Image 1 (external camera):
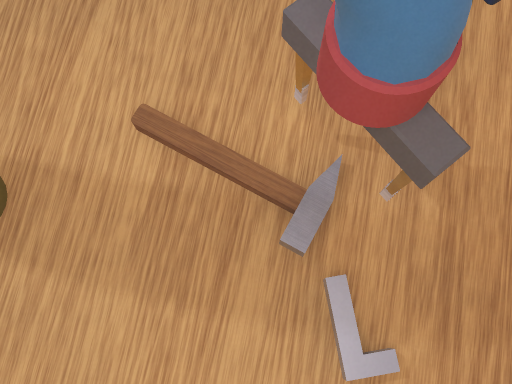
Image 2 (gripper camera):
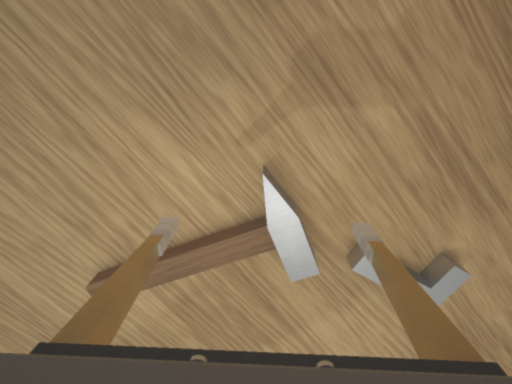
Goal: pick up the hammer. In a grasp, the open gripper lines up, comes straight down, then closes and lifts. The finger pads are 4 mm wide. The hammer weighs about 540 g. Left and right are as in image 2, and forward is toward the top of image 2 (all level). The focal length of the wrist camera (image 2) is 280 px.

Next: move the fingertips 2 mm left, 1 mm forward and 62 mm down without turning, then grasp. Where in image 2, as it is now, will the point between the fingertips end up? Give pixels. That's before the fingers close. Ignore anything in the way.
[263, 187]

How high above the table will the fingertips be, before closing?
21 mm

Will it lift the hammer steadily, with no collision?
No

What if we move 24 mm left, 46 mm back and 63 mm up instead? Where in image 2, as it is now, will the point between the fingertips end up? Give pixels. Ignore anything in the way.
[210, 375]

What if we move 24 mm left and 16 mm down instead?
[229, 212]

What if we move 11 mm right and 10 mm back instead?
[282, 239]

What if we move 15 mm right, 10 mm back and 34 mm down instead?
[285, 214]

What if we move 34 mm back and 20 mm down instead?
[264, 252]

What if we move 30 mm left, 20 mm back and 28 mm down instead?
[224, 229]

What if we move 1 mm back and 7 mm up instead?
[264, 231]

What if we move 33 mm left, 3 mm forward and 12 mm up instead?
[207, 228]
